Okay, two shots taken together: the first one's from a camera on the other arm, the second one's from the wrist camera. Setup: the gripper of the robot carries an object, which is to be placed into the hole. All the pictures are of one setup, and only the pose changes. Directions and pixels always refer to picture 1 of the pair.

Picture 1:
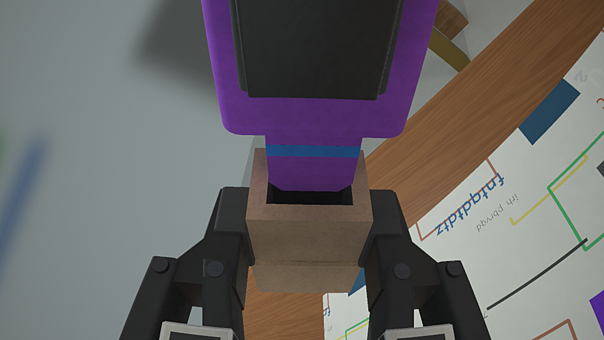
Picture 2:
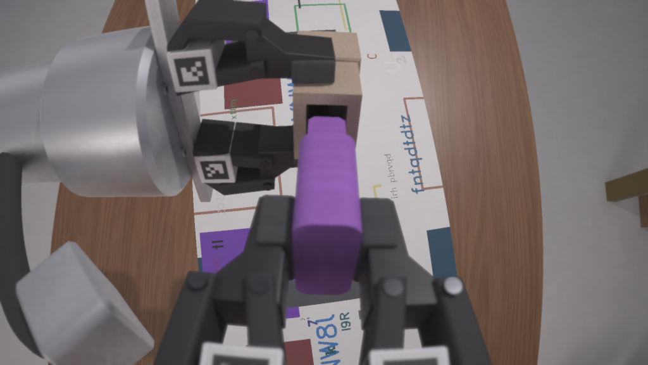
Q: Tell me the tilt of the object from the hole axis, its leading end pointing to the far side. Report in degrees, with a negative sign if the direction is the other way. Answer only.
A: 0
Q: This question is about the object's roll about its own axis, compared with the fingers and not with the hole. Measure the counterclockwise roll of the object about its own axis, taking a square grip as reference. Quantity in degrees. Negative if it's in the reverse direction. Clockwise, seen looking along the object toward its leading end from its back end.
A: 0
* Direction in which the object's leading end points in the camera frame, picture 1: [-0.01, 0.64, 0.77]

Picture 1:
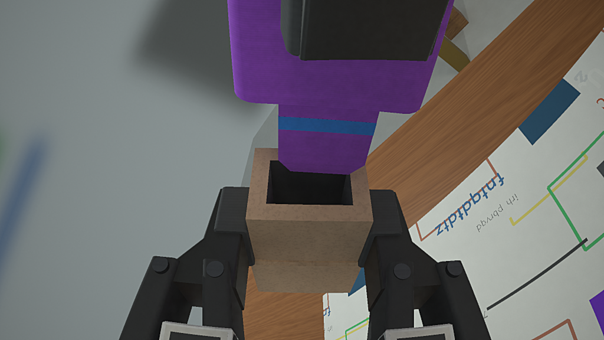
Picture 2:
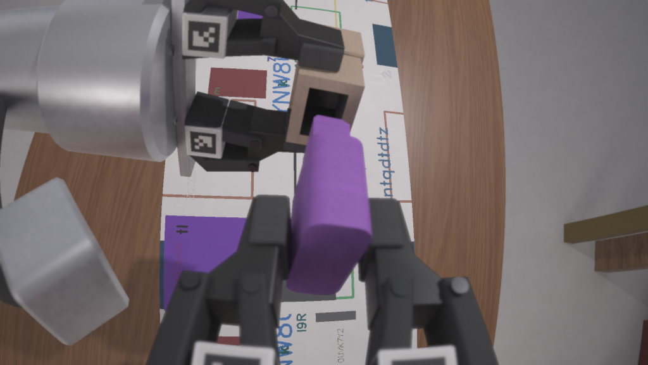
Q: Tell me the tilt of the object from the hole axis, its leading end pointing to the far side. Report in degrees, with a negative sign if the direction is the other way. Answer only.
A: -2
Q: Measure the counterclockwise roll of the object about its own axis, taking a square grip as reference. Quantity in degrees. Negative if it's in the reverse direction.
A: -11
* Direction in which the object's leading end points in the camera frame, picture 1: [-0.04, 0.66, 0.75]

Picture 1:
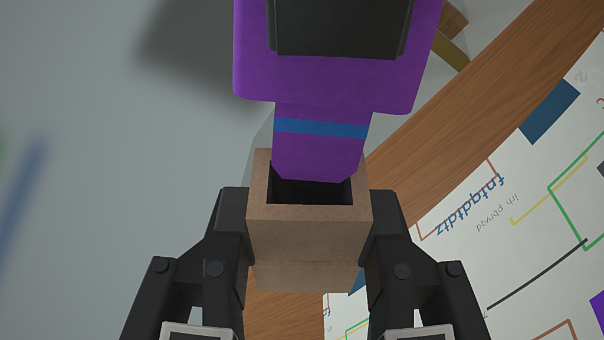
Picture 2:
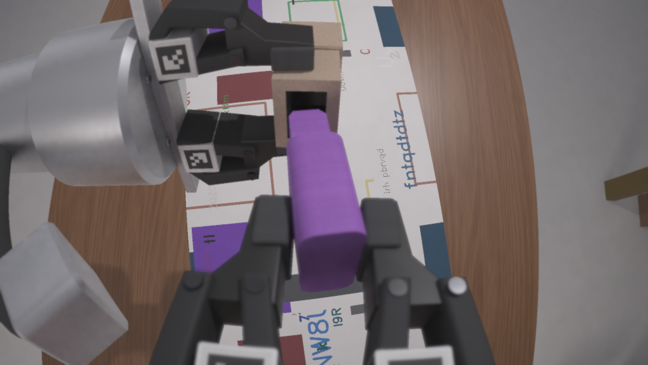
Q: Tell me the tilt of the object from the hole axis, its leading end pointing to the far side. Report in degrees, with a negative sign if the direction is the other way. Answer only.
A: -9
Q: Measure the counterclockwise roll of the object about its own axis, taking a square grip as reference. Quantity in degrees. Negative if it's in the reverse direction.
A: 0
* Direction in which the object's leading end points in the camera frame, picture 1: [-0.10, 0.75, 0.66]

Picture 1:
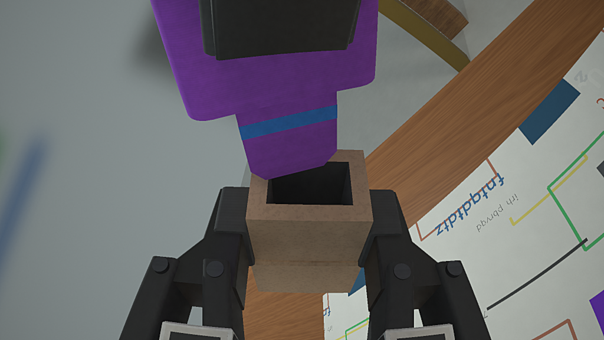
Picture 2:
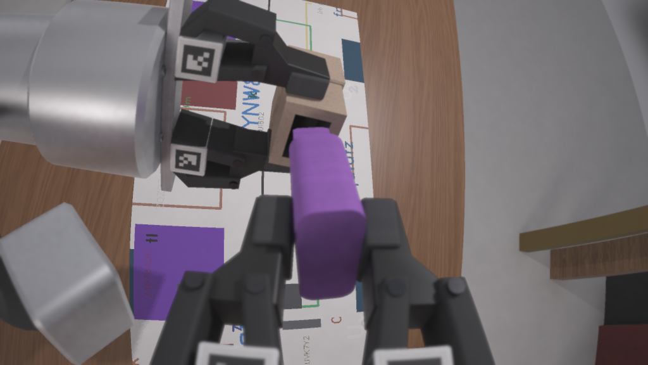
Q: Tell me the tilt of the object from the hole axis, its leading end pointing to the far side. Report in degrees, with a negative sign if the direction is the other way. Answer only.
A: -3
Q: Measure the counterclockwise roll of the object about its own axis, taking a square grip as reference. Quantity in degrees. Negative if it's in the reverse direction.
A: 0
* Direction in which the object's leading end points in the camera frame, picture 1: [0.08, 0.68, 0.73]
